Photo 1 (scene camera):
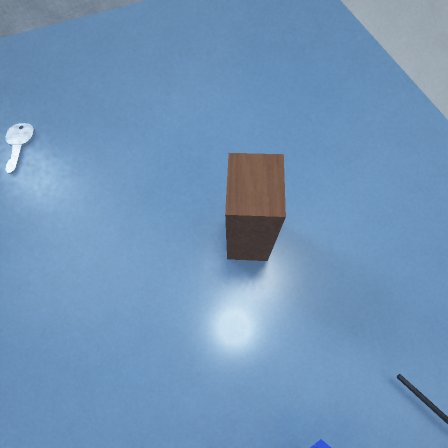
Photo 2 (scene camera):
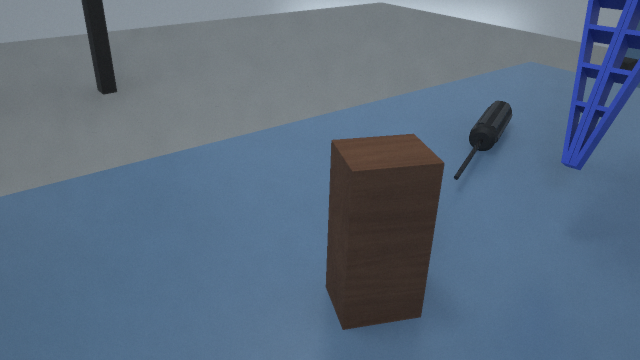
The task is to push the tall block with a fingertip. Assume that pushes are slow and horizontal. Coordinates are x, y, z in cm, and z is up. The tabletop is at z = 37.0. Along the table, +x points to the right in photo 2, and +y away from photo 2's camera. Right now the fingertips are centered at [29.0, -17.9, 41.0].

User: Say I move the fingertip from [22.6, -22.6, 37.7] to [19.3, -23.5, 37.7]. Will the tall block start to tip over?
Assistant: No
